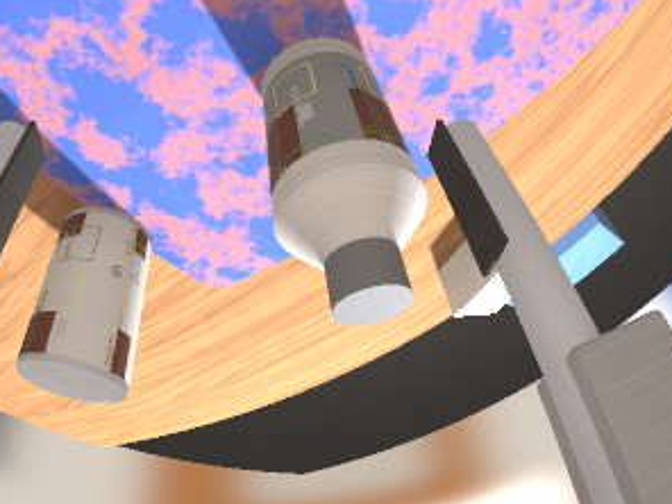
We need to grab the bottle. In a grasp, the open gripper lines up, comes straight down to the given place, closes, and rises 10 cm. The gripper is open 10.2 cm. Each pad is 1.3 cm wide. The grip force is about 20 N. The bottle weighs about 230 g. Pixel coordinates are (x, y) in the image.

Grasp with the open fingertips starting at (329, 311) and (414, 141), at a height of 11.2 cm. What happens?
It's held firmly, and lifts cleanly.
